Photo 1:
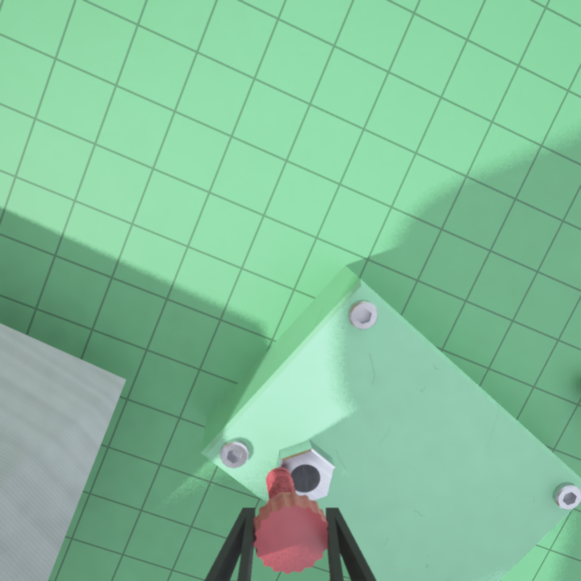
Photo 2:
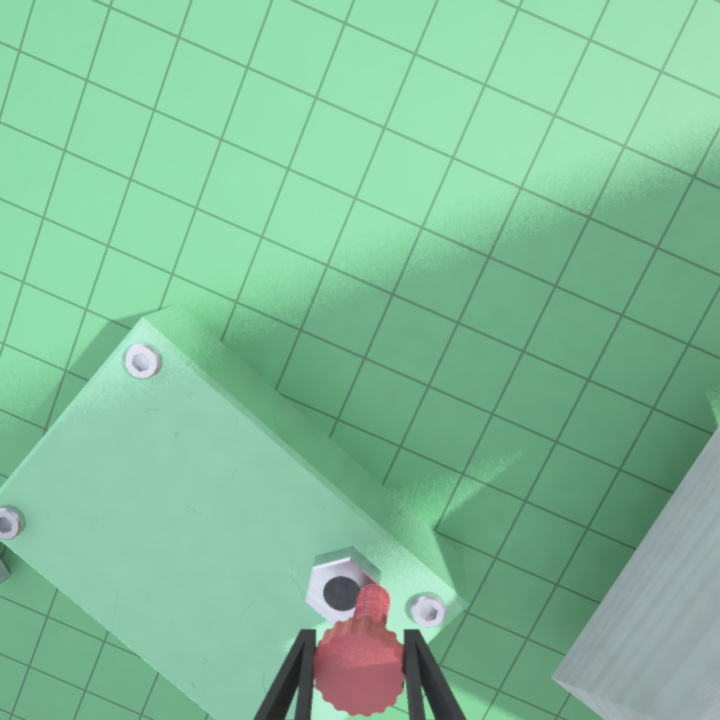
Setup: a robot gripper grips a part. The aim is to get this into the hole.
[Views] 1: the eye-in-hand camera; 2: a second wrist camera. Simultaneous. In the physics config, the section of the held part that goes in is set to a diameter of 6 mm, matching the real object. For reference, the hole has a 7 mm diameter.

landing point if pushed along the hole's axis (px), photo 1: [278, 477]
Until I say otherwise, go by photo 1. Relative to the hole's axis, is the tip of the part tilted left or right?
left
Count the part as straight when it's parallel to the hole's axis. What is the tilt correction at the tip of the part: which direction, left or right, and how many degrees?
Right, 3°
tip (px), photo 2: [374, 598]
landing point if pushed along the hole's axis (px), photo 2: [374, 597]
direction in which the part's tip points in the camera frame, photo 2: [0.13, -0.20, 0.97]
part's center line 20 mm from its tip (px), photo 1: [290, 533]
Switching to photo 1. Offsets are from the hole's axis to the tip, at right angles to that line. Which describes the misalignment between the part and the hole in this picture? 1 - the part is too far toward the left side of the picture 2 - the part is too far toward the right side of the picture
1
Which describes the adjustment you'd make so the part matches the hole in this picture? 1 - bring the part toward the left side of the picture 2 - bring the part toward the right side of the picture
2
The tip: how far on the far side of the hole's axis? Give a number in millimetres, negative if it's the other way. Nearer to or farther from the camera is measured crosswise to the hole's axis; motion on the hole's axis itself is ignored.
-1
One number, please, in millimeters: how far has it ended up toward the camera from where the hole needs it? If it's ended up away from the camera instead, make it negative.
+1 mm
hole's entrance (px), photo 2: [341, 593]
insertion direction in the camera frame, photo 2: [0.08, -0.20, 0.98]
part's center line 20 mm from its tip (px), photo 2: [359, 666]
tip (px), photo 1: [278, 478]
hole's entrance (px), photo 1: [305, 478]
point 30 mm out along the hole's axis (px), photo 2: [319, 705]
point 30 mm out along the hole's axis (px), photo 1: [322, 568]
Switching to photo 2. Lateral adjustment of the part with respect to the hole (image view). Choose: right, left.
Left
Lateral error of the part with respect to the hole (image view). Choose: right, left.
Right
